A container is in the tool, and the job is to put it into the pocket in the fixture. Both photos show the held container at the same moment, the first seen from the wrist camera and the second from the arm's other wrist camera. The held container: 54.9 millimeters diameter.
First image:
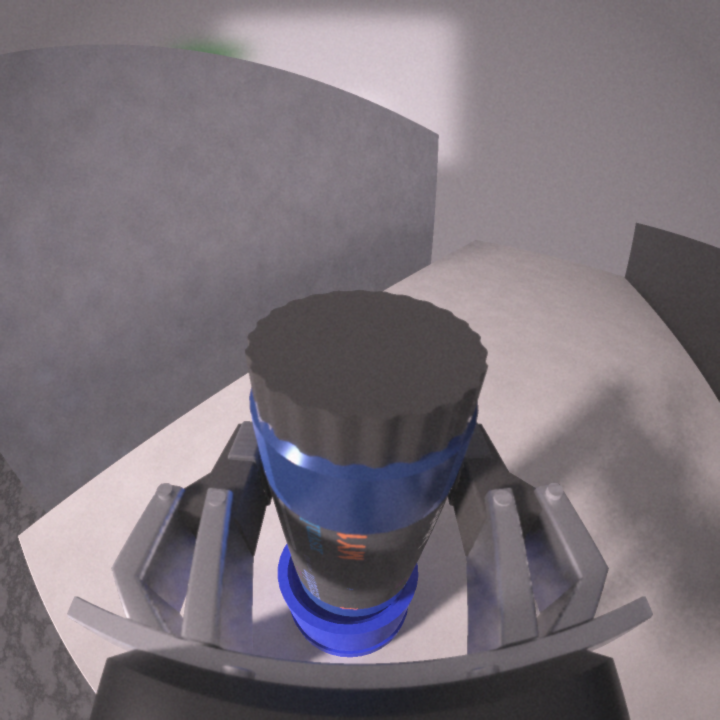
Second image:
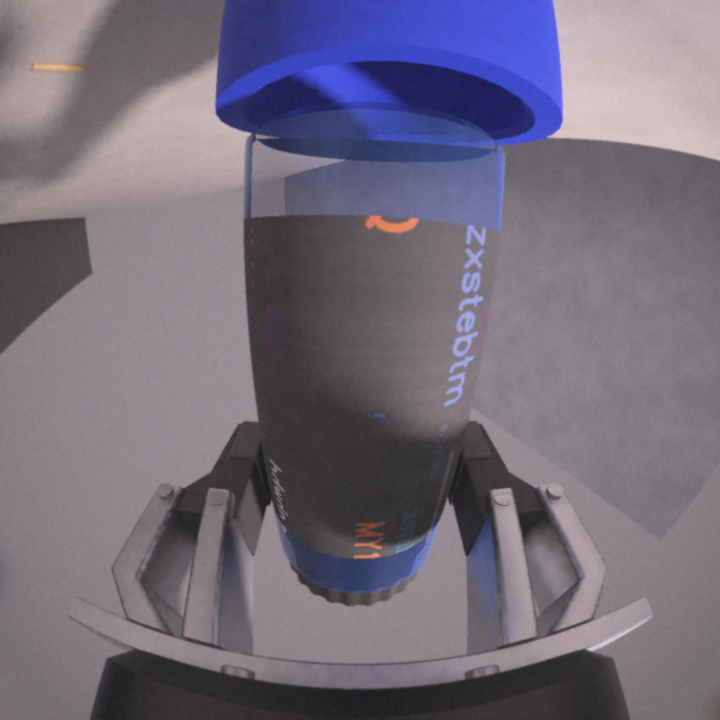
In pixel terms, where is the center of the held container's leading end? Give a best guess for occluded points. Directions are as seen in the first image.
[353, 567]
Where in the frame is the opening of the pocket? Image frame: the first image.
[347, 569]
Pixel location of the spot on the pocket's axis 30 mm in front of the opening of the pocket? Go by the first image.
[346, 544]
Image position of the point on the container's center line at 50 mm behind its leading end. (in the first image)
[356, 522]
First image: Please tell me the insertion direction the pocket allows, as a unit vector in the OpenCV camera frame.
[-0.01, 0.86, 0.51]
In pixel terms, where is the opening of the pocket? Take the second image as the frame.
[388, 116]
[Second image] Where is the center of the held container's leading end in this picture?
[375, 141]
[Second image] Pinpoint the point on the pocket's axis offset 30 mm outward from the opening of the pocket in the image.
[385, 242]
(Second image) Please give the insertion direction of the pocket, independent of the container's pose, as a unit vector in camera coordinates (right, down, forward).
[0.01, -0.89, -0.45]
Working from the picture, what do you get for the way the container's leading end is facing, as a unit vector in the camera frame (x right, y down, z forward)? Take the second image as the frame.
[0.04, -0.91, -0.40]
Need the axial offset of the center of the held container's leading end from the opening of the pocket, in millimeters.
6.5 mm
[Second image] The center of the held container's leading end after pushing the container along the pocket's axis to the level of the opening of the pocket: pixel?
[375, 114]
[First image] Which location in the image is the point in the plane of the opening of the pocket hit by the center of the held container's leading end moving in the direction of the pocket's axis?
[353, 571]
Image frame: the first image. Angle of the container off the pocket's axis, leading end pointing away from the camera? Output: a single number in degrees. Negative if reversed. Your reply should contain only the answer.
+3
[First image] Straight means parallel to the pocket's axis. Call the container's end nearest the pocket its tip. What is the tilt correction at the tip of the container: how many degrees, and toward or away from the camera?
3° toward the camera
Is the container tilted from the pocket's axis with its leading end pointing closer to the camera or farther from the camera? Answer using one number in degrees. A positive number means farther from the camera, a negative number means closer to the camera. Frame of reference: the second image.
+3
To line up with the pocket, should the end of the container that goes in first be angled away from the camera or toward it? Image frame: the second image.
toward
